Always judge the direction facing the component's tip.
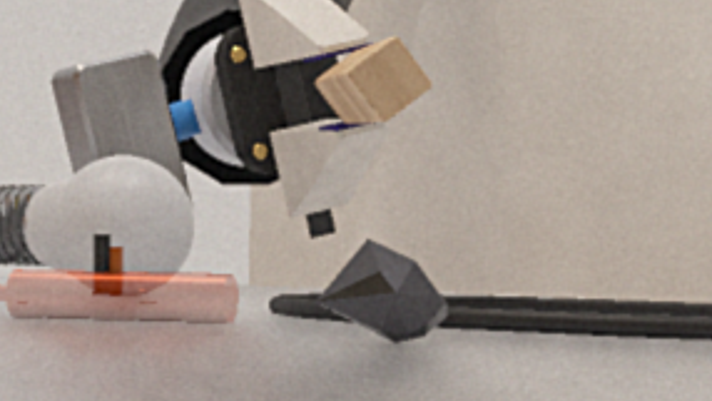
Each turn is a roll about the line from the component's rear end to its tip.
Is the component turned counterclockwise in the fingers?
yes
